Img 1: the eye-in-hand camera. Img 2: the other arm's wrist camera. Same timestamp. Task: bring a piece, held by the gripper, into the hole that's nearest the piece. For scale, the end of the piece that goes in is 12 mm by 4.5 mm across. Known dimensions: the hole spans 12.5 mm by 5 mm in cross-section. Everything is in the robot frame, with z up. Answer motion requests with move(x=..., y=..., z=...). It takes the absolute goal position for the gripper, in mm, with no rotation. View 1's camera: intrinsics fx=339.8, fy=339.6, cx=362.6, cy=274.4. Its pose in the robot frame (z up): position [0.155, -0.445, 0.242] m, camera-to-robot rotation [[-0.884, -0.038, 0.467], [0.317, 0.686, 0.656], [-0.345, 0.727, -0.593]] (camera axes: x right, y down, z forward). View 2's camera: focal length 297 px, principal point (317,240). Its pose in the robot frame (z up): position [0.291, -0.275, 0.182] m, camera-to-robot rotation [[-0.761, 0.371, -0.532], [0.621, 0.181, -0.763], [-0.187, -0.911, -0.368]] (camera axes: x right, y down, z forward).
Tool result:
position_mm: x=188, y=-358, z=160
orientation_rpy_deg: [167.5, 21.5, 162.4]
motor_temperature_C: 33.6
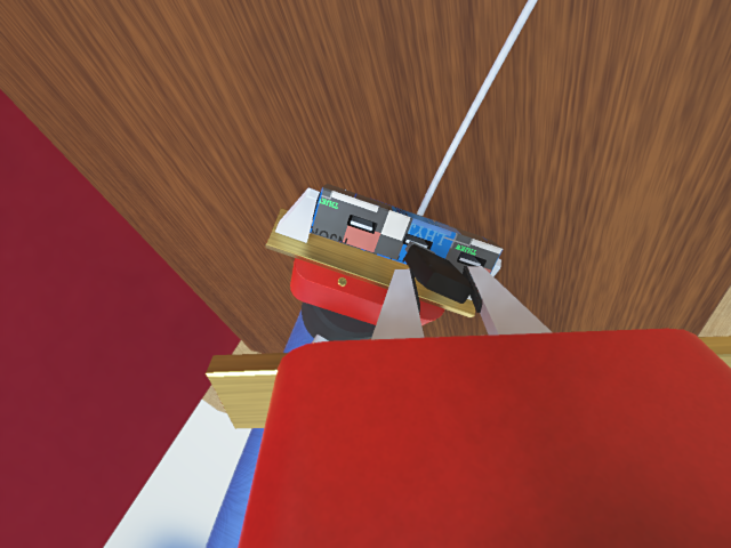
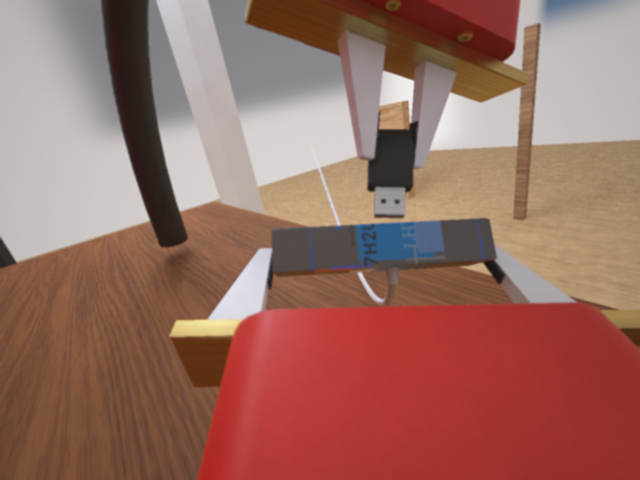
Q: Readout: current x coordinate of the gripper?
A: 188 mm
